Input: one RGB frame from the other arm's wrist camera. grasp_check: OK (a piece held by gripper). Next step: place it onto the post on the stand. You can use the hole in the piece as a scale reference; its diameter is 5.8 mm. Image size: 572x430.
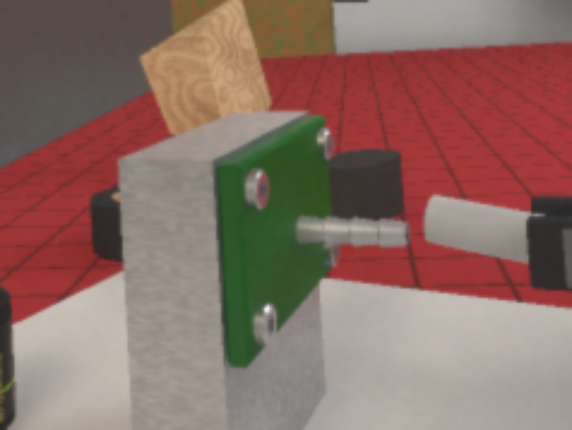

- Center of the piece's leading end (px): (430, 218)
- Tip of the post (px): (407, 234)
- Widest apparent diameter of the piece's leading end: 47 px
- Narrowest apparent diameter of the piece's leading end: 14 px
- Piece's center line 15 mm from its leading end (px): (508, 233)
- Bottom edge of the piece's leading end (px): (428, 241)
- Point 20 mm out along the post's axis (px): (514, 238)
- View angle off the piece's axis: 73°
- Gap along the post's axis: 4 mm
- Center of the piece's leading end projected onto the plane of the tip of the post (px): (409, 217)

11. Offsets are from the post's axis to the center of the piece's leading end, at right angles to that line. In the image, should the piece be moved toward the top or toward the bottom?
Bottom

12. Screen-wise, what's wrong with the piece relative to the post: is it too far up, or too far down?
It's too far up on the screen.

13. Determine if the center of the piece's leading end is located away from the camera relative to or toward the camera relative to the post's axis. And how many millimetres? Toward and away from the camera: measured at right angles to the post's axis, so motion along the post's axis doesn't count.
Hard to tell from this view: probably between 7 mm toward and 3 mm away. A closer look or another angle would help.

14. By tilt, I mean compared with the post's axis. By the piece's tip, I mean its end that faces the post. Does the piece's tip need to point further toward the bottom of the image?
Yes

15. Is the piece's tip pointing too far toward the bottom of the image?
No
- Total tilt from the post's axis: 12°
